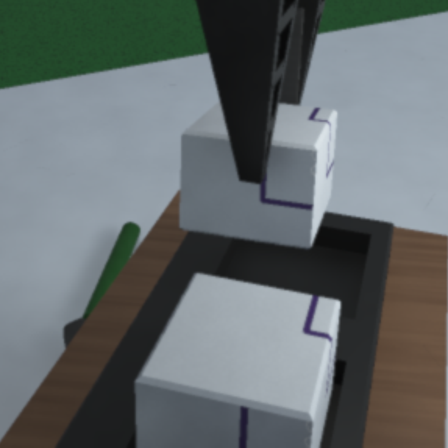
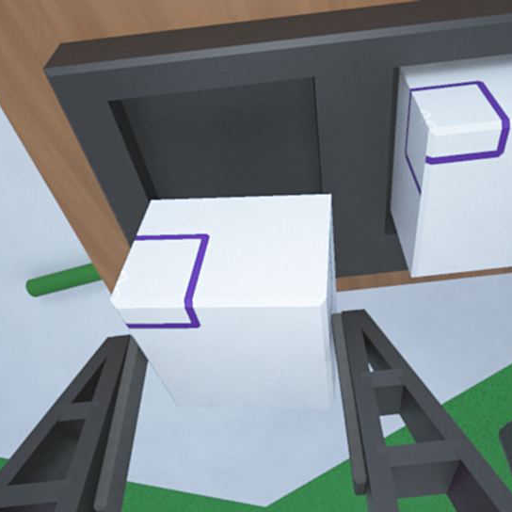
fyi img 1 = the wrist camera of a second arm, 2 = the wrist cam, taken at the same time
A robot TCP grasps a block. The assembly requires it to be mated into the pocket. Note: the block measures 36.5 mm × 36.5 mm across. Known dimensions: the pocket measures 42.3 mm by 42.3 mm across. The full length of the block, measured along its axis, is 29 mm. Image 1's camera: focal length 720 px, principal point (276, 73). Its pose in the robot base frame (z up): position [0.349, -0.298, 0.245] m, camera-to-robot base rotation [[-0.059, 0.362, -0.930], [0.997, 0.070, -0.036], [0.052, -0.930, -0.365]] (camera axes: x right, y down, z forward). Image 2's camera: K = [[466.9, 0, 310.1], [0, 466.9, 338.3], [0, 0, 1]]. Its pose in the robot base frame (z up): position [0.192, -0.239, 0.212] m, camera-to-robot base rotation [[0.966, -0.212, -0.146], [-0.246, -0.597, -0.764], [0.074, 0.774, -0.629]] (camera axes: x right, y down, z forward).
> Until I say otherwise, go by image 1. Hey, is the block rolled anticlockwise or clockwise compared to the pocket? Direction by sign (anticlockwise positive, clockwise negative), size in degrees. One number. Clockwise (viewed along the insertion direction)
0
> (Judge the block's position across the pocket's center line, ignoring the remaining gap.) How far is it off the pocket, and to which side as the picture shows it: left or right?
11.2 mm to the left
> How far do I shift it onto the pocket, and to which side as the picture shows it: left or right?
11.2 mm to the right
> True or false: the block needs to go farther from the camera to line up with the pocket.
True
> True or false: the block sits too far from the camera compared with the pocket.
False
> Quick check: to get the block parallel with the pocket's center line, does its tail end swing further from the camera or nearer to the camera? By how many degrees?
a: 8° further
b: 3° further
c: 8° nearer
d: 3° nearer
c
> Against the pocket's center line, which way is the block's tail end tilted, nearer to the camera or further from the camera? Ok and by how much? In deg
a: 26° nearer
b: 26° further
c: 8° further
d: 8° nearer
c
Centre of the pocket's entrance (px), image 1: (294, 260)
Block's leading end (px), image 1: (259, 213)
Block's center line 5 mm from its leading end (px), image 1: (260, 197)
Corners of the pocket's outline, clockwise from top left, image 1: (245, 212), (371, 234), (354, 319), (206, 290)
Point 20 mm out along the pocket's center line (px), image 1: (298, 203)
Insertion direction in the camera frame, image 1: [-0.05, 0.93, 0.36]
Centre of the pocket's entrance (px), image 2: (232, 181)
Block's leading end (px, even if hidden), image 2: (255, 261)
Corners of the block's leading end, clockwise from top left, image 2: (158, 201), (326, 195), (333, 308), (202, 310)
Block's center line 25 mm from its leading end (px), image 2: (240, 348)
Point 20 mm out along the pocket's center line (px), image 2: (229, 234)
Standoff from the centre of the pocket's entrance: 16.8 mm
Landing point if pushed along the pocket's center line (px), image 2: (255, 217)
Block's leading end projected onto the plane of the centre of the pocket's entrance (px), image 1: (257, 261)
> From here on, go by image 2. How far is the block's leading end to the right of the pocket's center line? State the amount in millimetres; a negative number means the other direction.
5.9
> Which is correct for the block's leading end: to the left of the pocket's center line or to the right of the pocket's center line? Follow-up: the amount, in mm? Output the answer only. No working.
Right, 5.9 mm
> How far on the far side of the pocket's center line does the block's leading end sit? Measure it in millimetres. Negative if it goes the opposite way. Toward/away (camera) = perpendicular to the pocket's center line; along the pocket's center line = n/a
9.7
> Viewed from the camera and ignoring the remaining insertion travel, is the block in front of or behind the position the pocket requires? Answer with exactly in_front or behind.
behind
